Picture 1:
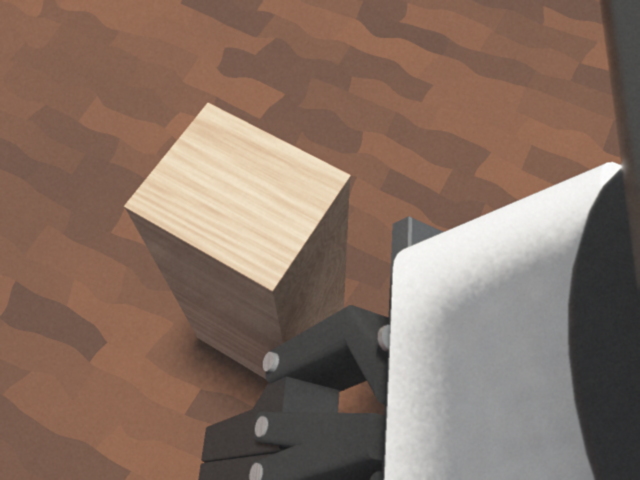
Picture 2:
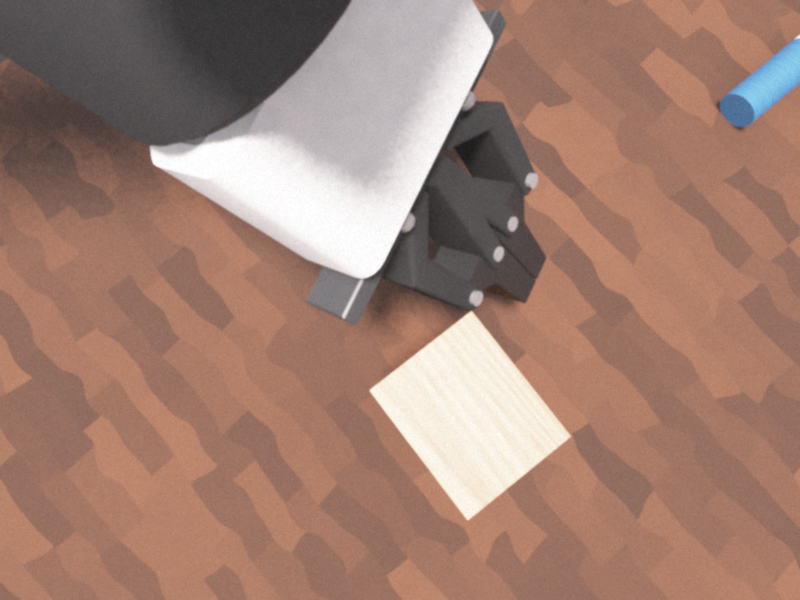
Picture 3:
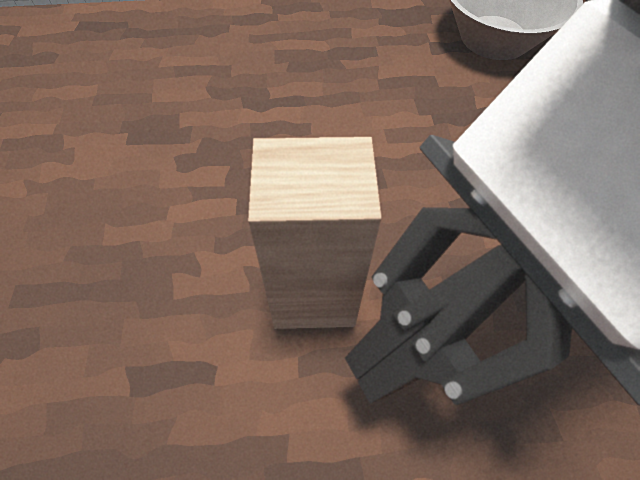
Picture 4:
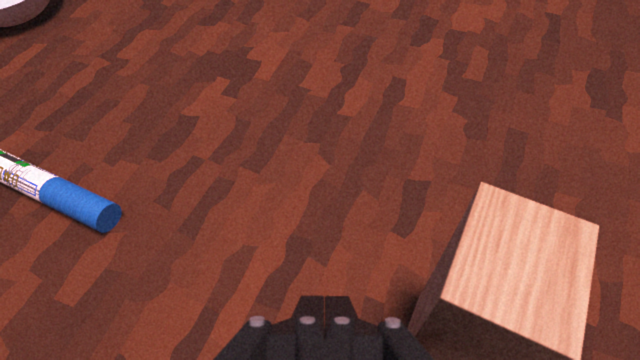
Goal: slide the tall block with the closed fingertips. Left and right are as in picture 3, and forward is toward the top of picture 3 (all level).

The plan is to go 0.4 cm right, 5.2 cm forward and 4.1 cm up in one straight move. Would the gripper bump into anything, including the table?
Yes
